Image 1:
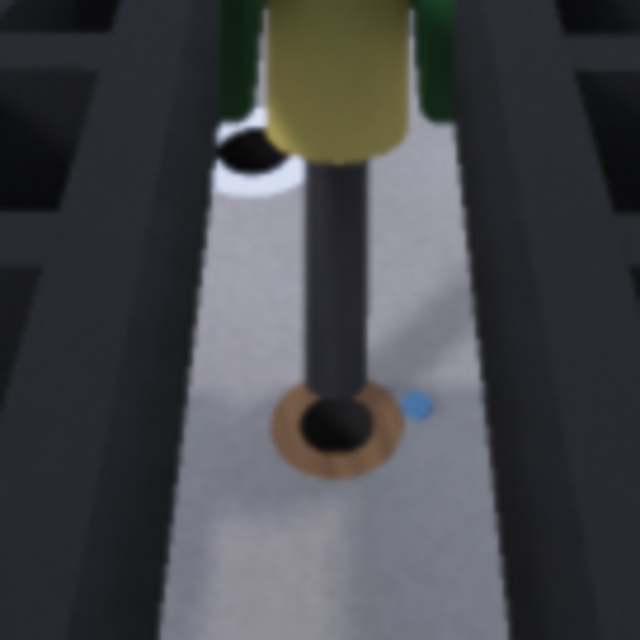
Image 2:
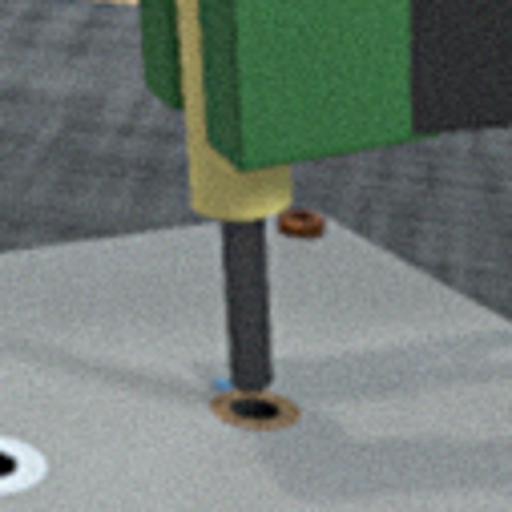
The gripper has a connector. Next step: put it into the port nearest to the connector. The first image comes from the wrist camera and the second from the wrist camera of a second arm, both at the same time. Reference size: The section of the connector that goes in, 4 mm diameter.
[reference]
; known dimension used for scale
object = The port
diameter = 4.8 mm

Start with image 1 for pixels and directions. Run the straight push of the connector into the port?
Not yet. Tilt the connector's upper end 8° to the near side, pivoting on its tip. Shift the connector 0.6 mm to the near side. Then slide it straight in.

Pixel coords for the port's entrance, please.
(336, 424)

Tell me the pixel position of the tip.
(335, 388)

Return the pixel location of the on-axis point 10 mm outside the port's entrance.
(334, 298)

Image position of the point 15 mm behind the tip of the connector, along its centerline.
(336, 170)

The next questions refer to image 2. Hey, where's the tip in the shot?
(251, 386)

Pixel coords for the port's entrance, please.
(255, 409)

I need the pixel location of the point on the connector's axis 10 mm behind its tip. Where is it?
(246, 285)

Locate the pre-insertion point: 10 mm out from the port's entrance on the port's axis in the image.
(266, 308)

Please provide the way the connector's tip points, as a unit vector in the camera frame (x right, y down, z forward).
[0.08, 0.91, 0.41]

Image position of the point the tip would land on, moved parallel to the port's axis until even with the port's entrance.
(249, 410)

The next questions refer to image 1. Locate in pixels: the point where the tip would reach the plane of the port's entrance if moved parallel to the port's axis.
(336, 417)
